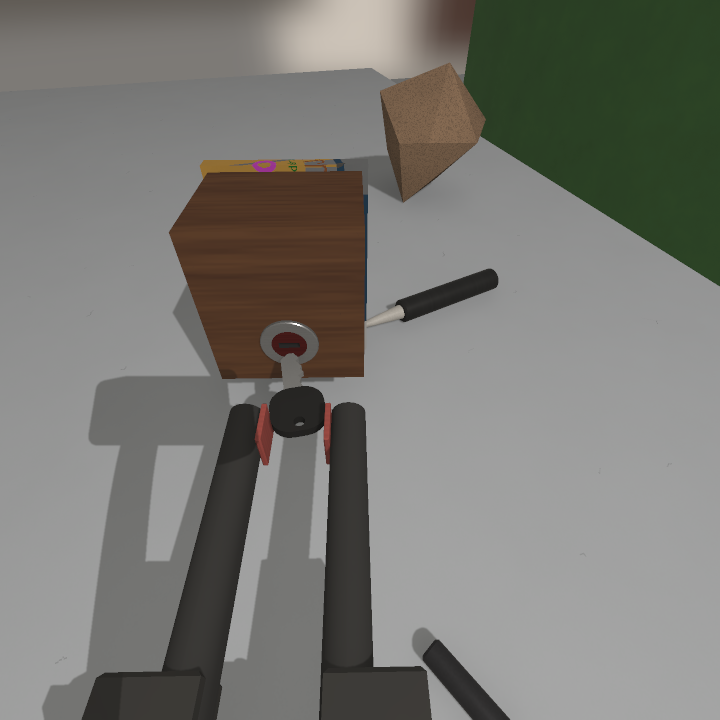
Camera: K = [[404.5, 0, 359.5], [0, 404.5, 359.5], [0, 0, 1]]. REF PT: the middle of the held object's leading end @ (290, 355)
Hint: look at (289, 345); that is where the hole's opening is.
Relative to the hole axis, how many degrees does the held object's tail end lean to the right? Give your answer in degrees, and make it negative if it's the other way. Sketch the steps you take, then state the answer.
Tip at (290, 355)
30 mm back along its center line: (298, 414)
If it were straight, that would be at (281, 415)
The difference has a component of 16.3 px to the right
At about 2.88 px/mm, that's 16.3 / 2.88 = 5.7 mm
Its tail end leans asin(5.7 / 30) = 11° that way, so its tip points to the left
So: 11
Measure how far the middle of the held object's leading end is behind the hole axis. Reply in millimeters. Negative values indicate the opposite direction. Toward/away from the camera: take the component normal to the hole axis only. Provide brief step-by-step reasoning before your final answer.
Tip at (290, 355), hole at (289, 345)
Gap along the axis ≈ 1.9 mm
Pushed straight in, it lands at (291, 352)
Its miss has a component of 6.8 px away from the viewer
Scale that way ≈ 1.78 px/mm
Offset = 6.8 / 1.78 = 3.8 mm
So: 3.8
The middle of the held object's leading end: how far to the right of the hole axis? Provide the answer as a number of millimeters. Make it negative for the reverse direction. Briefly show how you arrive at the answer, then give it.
Tip at (290, 355), hole at (289, 345)
Gap along the axis ≈ 1.9 mm
Pushed straight in, it lands at (291, 352)
Its miss has a component of 2.7 px to the right
Scale that way ≈ 2.52 px/mm
Offset = 2.7 / 2.52 = 1.1 mm
So: 1.1
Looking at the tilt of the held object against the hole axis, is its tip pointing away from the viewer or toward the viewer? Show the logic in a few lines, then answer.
Tip at (290, 355)
30 mm back along its center line: (298, 414)
If it were straight, that would be at (281, 415)
The difference has a component of 2.4 px toward the viewer
At about 1.72 px/mm, that's 2.4 / 1.72 = 1.4 mm
Its tail end leans asin(1.4 / 30) = 3° that way, so its tip points away from the viewer
So: away
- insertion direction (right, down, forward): [-0.02, -0.71, 0.70]
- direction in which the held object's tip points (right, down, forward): [-0.21, -0.69, 0.69]
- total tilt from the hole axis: 11°
